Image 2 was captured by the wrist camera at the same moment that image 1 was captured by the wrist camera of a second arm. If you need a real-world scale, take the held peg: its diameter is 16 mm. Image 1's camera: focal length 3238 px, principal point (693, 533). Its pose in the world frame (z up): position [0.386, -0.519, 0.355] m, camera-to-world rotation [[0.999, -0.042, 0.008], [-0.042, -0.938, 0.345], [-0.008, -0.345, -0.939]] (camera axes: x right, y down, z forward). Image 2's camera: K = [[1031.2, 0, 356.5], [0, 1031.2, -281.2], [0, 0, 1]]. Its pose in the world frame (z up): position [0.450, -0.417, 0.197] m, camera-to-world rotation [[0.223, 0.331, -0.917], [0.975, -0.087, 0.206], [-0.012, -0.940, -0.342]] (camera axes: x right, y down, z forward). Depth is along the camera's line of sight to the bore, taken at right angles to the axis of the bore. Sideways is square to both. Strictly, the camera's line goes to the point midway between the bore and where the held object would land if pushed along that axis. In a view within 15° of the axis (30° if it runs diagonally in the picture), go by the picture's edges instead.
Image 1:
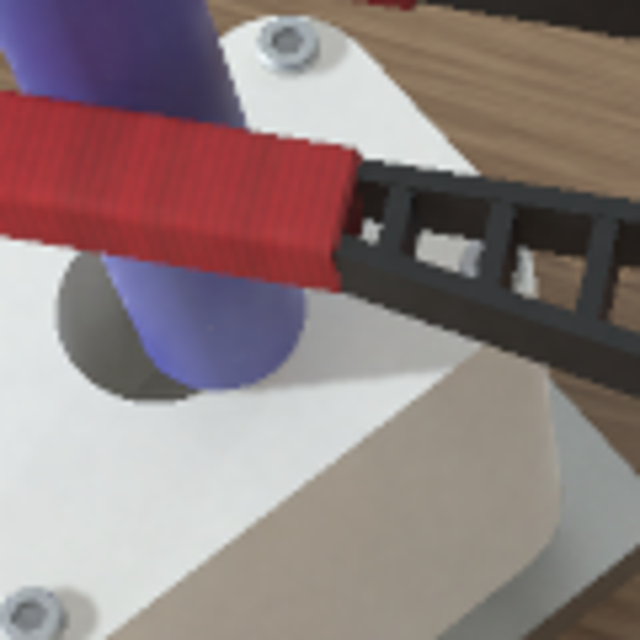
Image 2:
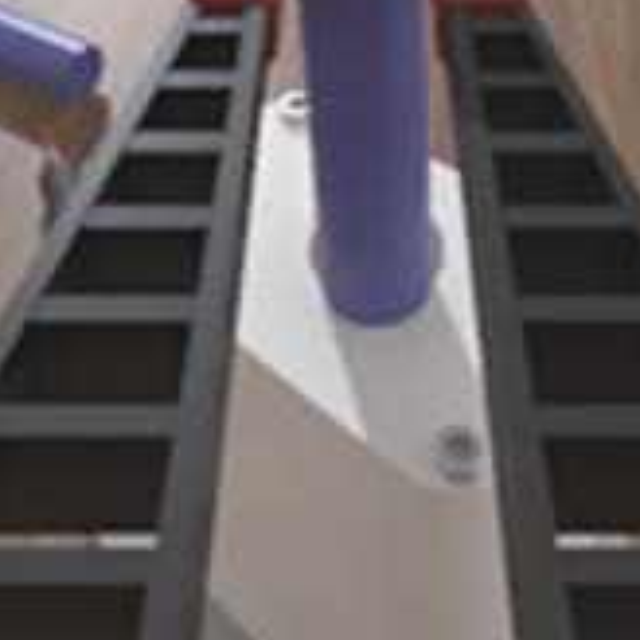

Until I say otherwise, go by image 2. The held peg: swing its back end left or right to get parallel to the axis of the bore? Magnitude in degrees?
2° right

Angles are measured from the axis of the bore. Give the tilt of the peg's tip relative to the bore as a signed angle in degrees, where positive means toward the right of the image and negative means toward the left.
+2°

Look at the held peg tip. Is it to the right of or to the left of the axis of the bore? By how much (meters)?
0.0001 m left

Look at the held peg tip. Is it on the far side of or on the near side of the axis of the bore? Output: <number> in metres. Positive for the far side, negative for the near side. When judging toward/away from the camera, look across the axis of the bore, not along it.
-0.0063

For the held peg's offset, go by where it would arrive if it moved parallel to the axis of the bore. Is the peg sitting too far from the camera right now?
No

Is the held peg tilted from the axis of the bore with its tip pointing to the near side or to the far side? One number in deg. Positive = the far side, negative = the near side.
0

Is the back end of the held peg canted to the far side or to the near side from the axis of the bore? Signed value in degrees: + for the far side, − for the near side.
0
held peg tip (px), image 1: (222, 312)
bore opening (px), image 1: (160, 306)
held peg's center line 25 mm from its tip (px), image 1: (178, 204)
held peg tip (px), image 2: (376, 277)
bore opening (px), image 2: (376, 247)
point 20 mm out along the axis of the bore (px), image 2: (376, 137)
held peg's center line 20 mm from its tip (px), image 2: (370, 164)
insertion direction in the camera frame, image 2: [0.01, 0.94, 0.34]
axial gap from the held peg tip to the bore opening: 0.0013 m
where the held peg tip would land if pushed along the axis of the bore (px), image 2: (376, 284)
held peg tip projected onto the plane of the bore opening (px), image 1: (224, 318)
